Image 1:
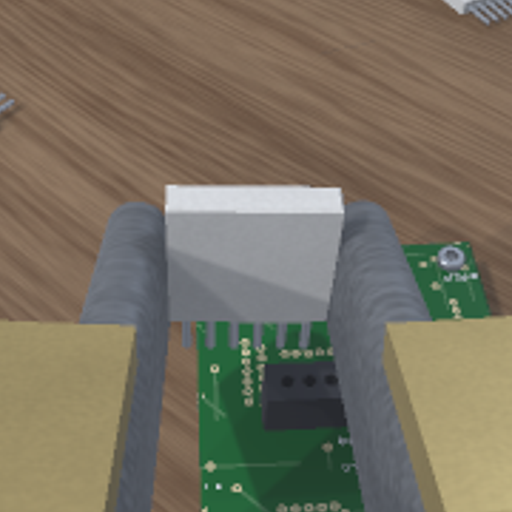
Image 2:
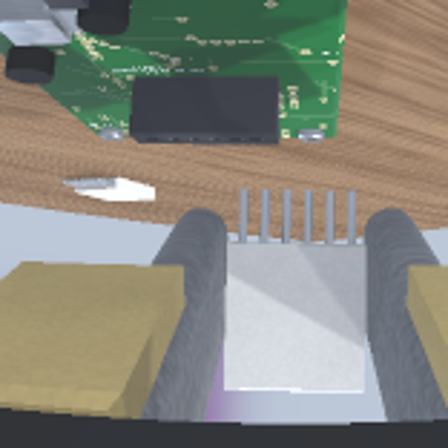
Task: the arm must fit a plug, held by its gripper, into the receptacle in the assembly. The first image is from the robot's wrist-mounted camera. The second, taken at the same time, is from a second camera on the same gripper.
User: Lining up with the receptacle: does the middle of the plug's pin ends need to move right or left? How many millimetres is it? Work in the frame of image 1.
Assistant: right, 15.6 mm
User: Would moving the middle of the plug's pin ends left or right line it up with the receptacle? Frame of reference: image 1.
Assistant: right
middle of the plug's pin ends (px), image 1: (245, 345)
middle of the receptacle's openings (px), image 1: (342, 378)
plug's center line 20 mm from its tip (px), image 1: (250, 261)
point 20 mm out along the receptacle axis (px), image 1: (359, 303)
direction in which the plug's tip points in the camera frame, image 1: [-0.02, 0.81, 0.58]
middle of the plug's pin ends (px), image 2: (297, 190)
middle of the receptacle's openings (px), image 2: (204, 139)
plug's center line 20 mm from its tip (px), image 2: (295, 313)
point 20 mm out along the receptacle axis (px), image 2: (198, 260)
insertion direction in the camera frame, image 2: [0.02, -0.98, 0.22]
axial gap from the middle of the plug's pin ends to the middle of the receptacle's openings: 8.1 mm
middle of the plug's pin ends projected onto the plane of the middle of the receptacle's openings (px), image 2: (298, 142)
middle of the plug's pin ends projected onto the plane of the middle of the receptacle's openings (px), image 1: (243, 373)
